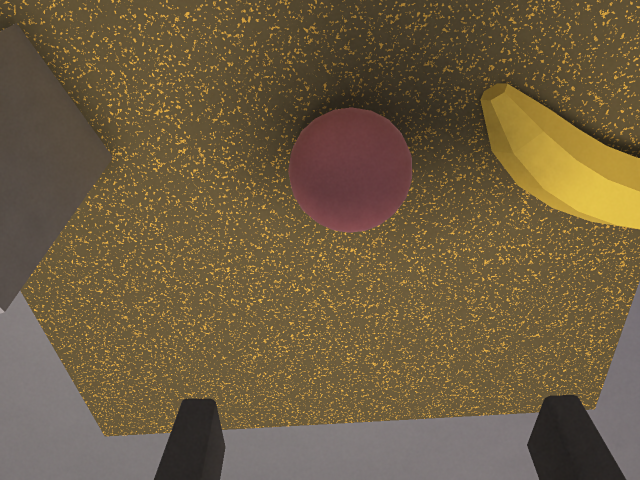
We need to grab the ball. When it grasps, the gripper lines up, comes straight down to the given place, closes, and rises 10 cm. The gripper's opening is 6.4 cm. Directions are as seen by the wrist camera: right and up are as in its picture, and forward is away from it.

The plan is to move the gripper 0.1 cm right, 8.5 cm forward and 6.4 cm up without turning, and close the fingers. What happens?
It's held firmly, and lifts cleanly.

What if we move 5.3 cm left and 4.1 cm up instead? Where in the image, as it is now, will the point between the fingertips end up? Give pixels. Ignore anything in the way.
(116, 225)
